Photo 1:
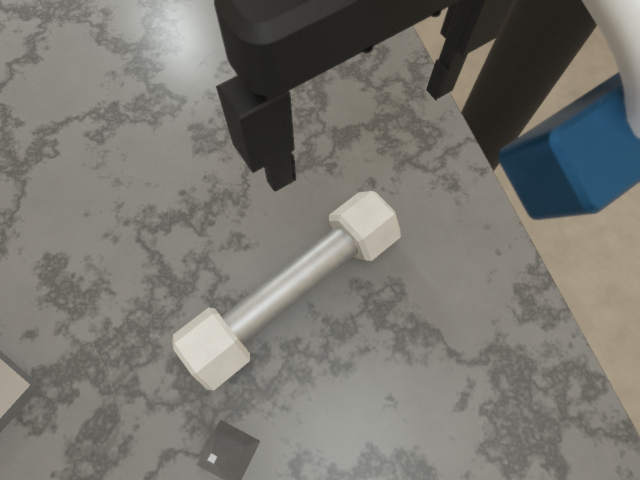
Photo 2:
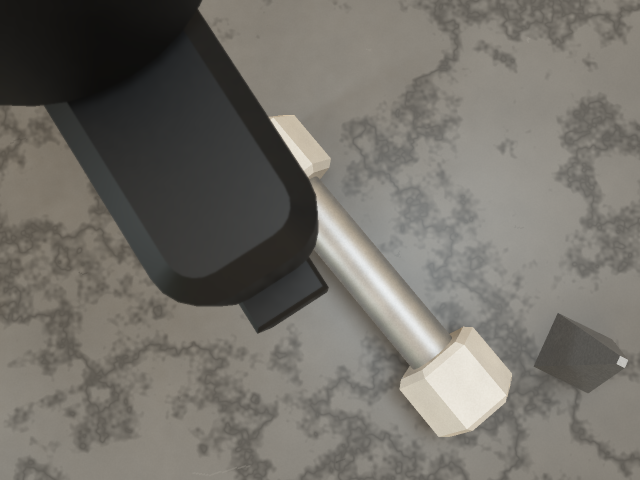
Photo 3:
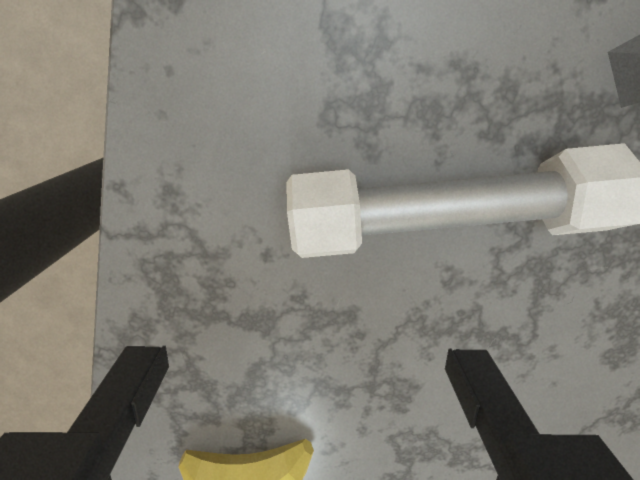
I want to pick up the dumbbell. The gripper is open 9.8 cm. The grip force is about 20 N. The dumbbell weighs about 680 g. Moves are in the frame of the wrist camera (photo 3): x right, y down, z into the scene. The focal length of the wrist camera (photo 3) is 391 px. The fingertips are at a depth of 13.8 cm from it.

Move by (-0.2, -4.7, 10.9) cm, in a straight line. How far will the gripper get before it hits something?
About 10.0 cm

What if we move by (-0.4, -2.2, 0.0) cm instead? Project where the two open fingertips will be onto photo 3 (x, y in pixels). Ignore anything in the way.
(156, 293) and (434, 297)

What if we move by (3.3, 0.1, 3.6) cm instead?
(274, 334) and (493, 336)
